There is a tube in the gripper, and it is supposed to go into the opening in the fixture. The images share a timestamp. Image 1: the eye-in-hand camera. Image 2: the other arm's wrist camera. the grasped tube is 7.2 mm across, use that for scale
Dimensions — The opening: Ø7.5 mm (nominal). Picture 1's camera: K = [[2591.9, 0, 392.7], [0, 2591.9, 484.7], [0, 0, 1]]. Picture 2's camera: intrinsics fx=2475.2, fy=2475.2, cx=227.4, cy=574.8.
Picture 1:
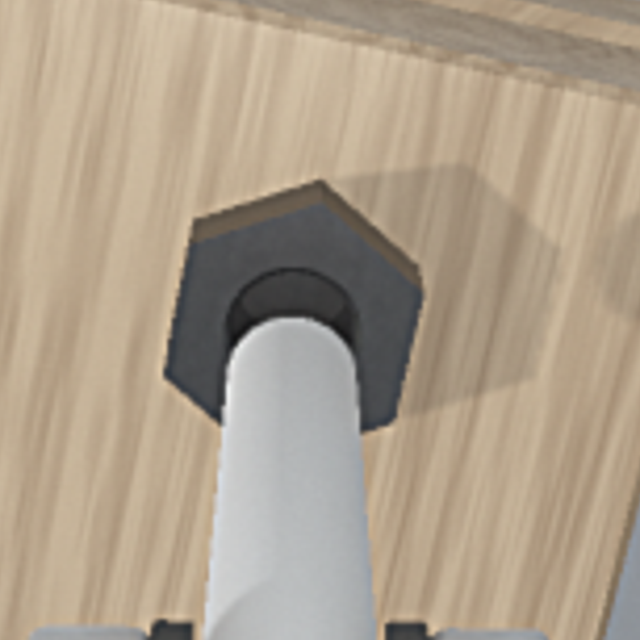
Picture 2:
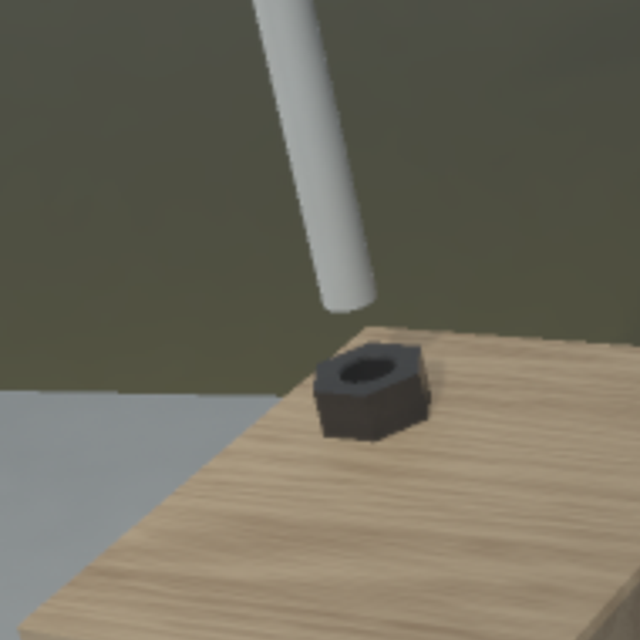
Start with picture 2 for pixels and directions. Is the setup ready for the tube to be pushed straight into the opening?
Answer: Yes. It's lined up and straight, so push it straight in.
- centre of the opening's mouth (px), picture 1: [293, 335]
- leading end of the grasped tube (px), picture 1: [291, 379]
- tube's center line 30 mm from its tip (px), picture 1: [290, 561]
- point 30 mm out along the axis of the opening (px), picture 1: [291, 490]
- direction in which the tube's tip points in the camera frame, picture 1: [-0.03, -0.31, 0.95]
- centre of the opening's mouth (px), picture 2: [367, 368]
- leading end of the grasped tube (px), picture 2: [350, 299]
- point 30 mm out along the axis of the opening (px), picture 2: [319, 158]
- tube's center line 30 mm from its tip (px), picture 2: [301, 83]
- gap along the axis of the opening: 10.2 mm
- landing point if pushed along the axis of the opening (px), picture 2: [366, 368]
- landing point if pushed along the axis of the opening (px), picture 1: [292, 333]
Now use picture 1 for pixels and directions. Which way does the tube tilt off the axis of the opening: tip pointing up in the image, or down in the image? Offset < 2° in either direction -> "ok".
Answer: ok
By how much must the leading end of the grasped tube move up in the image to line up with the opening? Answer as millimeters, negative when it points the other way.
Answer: -0.1
